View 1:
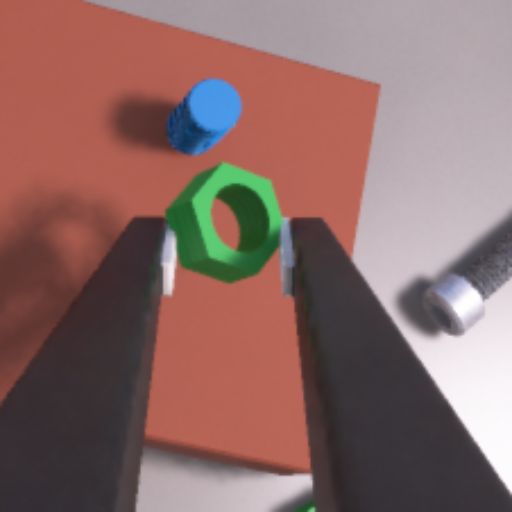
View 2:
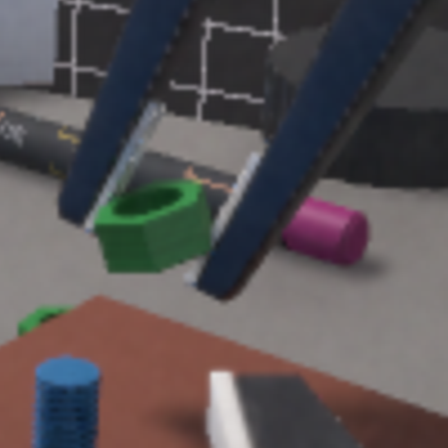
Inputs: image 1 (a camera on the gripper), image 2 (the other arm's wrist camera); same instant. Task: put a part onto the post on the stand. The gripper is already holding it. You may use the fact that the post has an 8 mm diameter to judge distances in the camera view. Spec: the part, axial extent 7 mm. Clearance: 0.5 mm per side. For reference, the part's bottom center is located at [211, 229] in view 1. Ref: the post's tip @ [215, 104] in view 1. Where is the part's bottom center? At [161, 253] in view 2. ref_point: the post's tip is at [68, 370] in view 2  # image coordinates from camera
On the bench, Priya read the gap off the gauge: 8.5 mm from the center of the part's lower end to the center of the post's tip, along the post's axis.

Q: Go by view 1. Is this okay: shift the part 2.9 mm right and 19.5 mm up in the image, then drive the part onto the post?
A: Not yet. Swing the part's tail end 18° left and 3° down in the image, pivoting on its bottom. Then make that move, and slide it straight on.
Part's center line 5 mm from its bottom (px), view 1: [232, 221]
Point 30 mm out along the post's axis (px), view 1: [281, 34]
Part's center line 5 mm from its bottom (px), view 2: [151, 215]
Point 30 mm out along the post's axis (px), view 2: [79, 133]
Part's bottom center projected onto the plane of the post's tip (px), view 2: [157, 315]
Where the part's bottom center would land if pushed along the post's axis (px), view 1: [195, 241]
